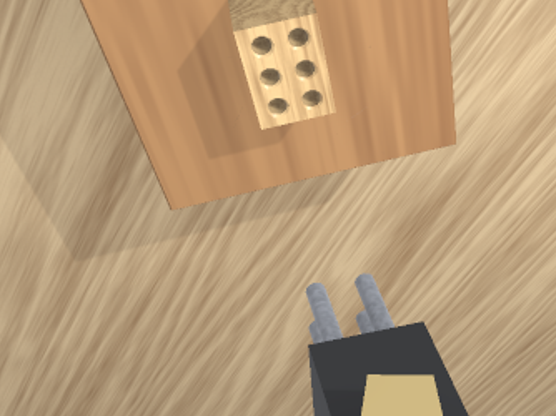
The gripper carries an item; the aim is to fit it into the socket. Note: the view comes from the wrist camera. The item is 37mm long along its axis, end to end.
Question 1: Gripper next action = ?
Tilt the item's tail end 5 degrees to the left and 6 degrees further from the camera, pivoting on its tip. Roll it 8 degrees anticlockwise, as seen from its tail end. Shift the item 0.8 mm to the right. Then guide it straight in.
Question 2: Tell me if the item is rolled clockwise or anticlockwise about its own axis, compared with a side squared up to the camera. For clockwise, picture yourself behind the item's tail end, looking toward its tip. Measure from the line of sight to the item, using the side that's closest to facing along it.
Clockwise
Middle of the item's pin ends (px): (341, 321)
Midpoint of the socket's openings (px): (287, 74)
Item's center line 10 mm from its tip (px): (357, 364)
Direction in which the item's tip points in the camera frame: [-0.28, -0.64, 0.71]
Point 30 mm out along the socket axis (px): (307, 159)
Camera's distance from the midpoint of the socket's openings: 19.1 cm
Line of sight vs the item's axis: 45 degrees
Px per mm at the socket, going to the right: 4.5
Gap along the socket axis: 72.0 mm
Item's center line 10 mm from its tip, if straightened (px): (352, 369)
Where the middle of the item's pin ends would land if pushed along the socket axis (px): (284, 76)
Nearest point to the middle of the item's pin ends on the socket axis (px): (345, 318)
